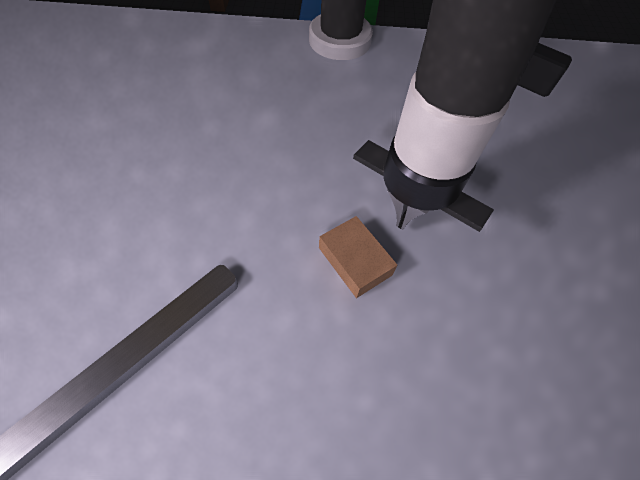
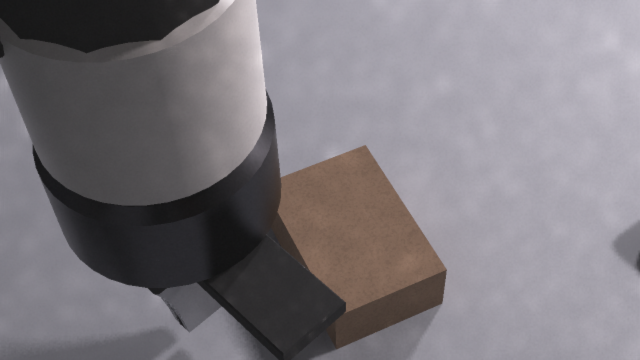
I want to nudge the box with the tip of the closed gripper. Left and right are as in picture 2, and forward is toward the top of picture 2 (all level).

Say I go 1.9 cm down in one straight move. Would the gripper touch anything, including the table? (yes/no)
yes
